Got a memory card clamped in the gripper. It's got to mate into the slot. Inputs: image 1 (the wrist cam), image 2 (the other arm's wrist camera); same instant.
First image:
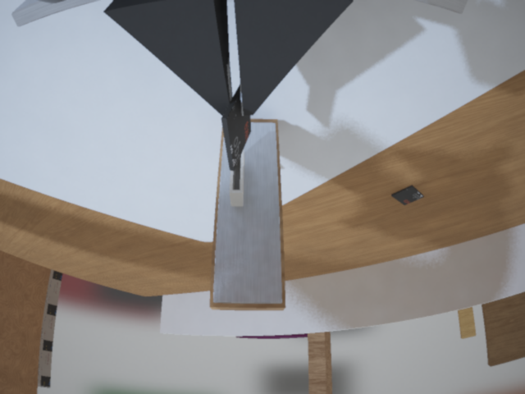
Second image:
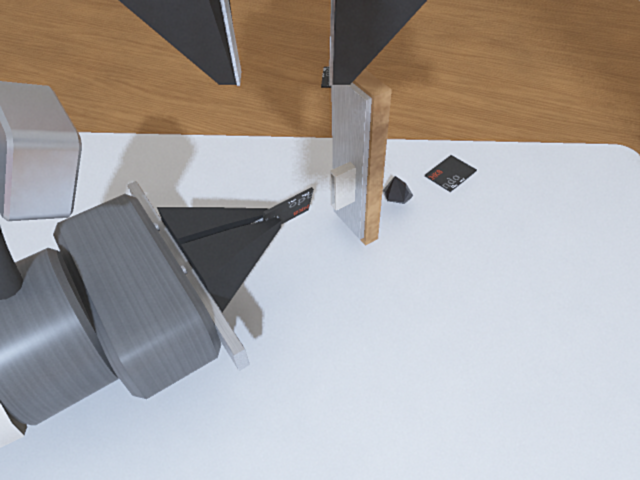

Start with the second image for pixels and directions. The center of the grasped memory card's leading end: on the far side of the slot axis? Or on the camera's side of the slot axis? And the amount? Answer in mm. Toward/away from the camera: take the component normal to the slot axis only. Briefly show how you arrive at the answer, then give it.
The second image: leading end at (310, 198), slot at (333, 191)
The first image: leading end at (240, 149), slot at (237, 167)
Let g be the gap along the axis, d the offset away from the second image's camera, and s the offset downward in the second image
s ≈ -1.7 mm
In the second image it looks 13.7 mm out along the axis: 0.92 g + 0.39 d = 13.7
In the first image it looks 2.2 mm across the axis (right is positive): 0.71 d - 0.7 s = 2.2
Solving: g = 14.3 mm, d = 1.4 mm
So: Far side, 1.4 mm
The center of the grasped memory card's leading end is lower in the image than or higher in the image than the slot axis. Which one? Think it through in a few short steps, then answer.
Leading end at (310, 198), slot at (333, 191)
Gap along the axis ≈ 14.3 mm
Pushed straight in, it lands at (331, 189)
Its miss has a component of 2.9 px up in the image
Scale that way ≈ 1.7 px/mm
Offset = 2.9 / 1.7 = 1.7 mm
So: Higher
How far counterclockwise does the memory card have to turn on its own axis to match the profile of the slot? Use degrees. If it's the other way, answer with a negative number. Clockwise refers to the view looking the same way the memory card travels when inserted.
17
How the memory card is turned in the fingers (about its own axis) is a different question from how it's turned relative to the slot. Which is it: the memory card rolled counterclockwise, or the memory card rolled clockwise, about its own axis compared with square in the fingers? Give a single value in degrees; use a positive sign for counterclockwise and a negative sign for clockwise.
-17
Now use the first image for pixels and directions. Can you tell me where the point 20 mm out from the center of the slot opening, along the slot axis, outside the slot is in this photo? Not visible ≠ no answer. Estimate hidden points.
(235, 141)
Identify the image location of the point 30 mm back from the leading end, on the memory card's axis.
(236, 100)
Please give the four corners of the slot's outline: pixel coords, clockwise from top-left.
(234, 147), (241, 147), (239, 190), (232, 190)
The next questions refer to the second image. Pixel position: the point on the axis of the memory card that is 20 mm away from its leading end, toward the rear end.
(281, 214)
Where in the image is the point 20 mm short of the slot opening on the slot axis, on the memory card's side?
(304, 205)
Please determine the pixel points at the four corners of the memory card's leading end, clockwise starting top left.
(312, 186), (314, 189), (309, 210), (307, 207)
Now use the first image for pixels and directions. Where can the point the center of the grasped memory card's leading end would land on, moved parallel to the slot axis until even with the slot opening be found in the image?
(241, 168)
